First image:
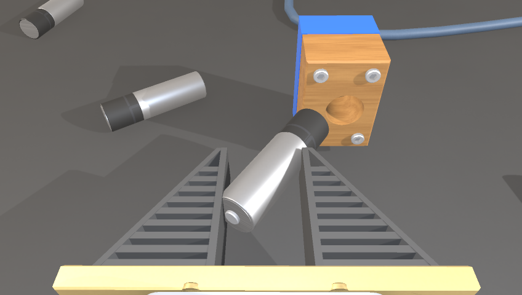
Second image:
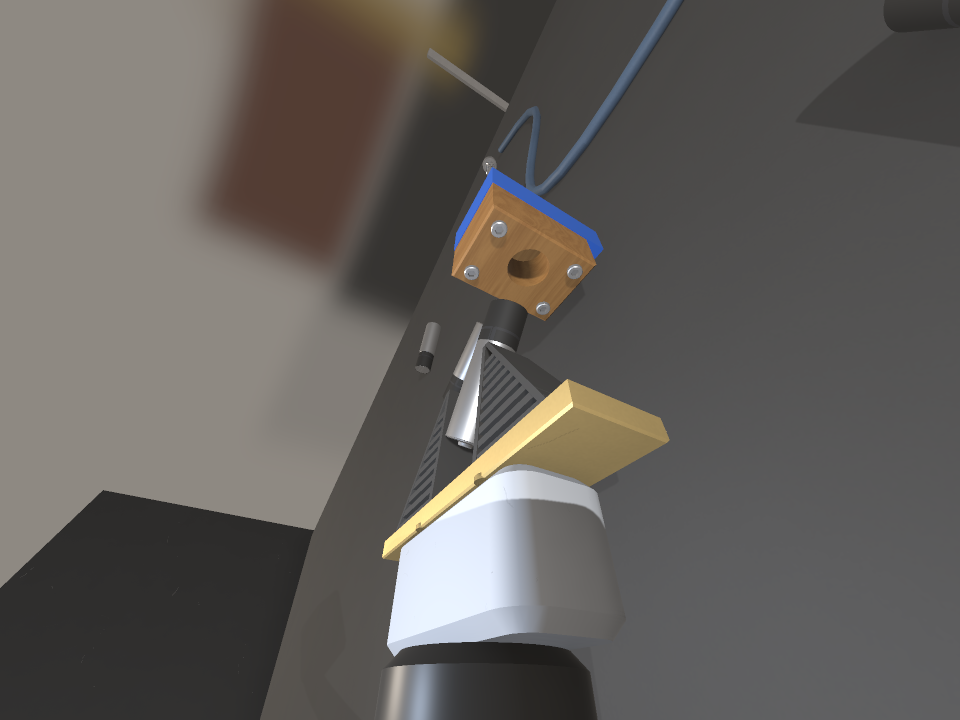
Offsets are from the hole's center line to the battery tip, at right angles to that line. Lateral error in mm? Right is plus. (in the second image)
-8 mm
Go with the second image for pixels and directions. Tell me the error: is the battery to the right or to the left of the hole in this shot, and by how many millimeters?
To the left, 8 millimeters
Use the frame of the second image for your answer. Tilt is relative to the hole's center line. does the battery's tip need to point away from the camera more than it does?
yes
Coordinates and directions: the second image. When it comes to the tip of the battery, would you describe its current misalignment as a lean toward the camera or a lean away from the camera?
Toward
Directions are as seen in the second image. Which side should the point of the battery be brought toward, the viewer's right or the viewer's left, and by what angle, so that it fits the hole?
The viewer's left, 21.0°
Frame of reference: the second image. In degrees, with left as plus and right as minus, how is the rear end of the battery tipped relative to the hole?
+21.0°
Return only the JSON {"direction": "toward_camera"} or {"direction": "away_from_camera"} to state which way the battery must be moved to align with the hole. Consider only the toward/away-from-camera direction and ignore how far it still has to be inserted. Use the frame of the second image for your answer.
{"direction": "toward_camera"}
